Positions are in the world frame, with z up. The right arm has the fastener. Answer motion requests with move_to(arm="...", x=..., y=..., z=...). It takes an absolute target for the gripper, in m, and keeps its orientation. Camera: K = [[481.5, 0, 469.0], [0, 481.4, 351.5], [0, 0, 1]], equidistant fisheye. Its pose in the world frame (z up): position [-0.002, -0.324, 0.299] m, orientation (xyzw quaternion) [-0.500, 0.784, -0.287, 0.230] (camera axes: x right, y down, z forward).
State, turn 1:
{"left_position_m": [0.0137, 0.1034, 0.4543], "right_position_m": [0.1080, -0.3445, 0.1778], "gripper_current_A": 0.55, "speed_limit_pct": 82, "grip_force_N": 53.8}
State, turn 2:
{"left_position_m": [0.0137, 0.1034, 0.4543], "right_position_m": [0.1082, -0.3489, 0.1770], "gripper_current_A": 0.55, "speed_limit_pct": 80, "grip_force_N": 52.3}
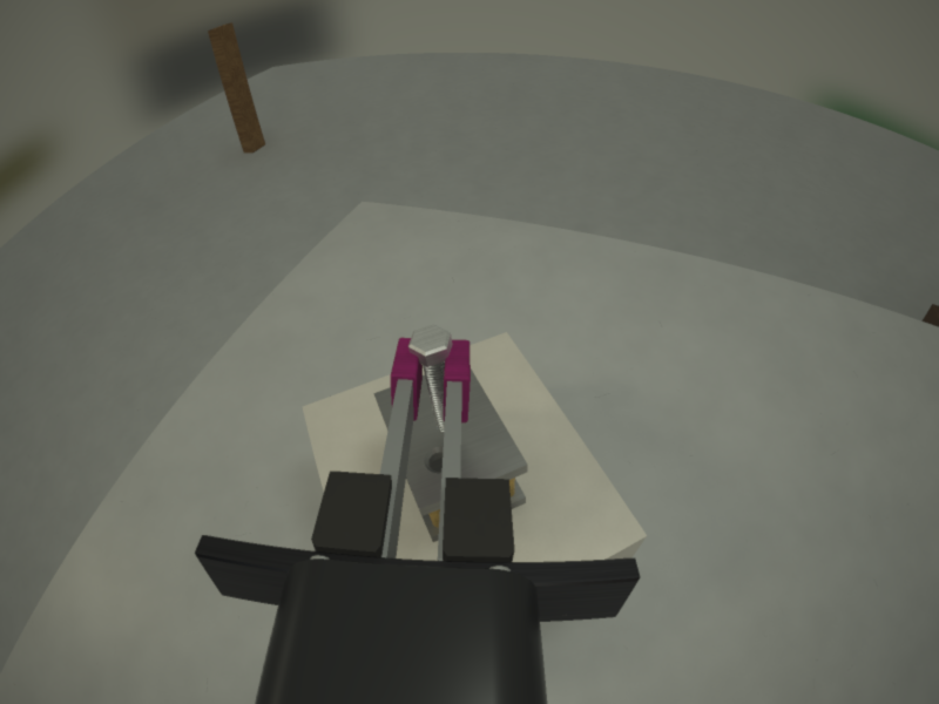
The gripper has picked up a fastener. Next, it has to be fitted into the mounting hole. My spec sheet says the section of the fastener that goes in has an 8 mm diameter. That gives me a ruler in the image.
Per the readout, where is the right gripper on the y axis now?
-0.3489
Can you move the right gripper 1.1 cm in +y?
move_to(arm="right", x=0.1082, y=-0.3379, z=0.1770)
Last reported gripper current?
0.55 A
